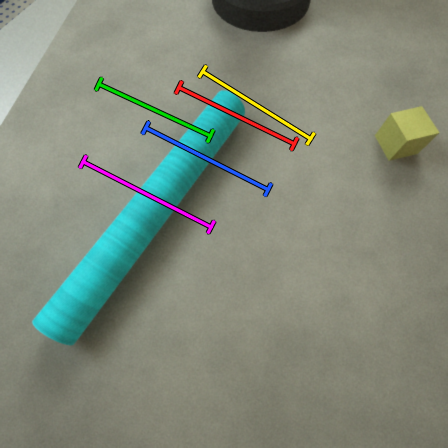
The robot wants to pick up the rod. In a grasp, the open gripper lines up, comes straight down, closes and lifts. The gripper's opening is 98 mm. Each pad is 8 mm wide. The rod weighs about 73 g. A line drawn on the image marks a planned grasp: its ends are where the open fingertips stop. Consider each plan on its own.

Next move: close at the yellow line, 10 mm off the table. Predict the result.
The fingers miss it, and close on air.

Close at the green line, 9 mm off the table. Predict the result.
A finger hits the rod on the way in.
